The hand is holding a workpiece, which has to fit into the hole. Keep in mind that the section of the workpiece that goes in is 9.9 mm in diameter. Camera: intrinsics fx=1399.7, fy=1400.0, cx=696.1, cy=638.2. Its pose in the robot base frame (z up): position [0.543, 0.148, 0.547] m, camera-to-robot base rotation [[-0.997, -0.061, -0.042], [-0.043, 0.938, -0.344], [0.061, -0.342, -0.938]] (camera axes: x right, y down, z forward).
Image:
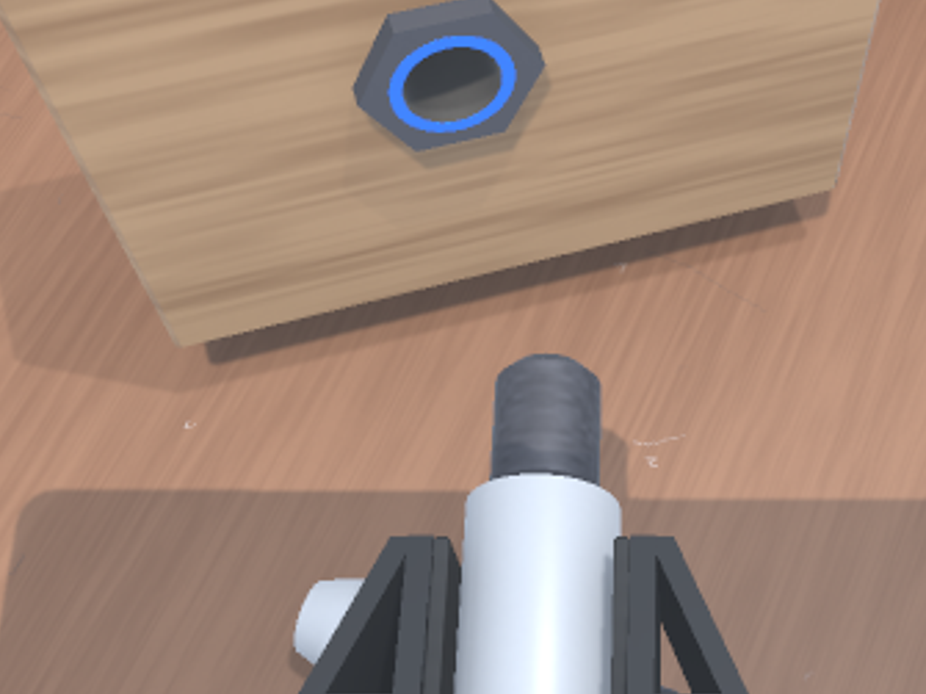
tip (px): (549, 372)
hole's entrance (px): (452, 85)
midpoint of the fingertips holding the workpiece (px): (541, 572)
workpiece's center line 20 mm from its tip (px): (541, 570)
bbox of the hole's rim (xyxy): [402, 46, 502, 122]
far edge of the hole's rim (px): (464, 119)
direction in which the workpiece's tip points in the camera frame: [0.00, -0.94, 0.34]
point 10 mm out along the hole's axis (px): (479, 164)
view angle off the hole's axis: 49 degrees
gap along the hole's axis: 34.7 mm
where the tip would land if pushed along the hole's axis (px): (451, 84)
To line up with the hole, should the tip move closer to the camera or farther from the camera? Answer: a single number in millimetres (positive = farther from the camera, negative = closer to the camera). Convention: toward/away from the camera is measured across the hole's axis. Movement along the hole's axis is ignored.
+0.2
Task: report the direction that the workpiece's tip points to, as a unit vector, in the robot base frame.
[0.04, -1.00, 0.00]
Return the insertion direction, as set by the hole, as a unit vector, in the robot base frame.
[0.36, -0.93, 0.00]
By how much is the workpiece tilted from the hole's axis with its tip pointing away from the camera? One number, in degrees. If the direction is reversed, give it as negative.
+3
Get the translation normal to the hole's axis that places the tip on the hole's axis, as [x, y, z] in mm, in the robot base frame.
[-0.1, 0.0, -0.2]
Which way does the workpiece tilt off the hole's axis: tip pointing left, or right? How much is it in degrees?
18 degrees right
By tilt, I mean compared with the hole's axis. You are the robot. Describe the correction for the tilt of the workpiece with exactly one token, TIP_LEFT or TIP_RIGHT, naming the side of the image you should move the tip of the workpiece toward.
TIP_LEFT
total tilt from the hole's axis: 18 degrees
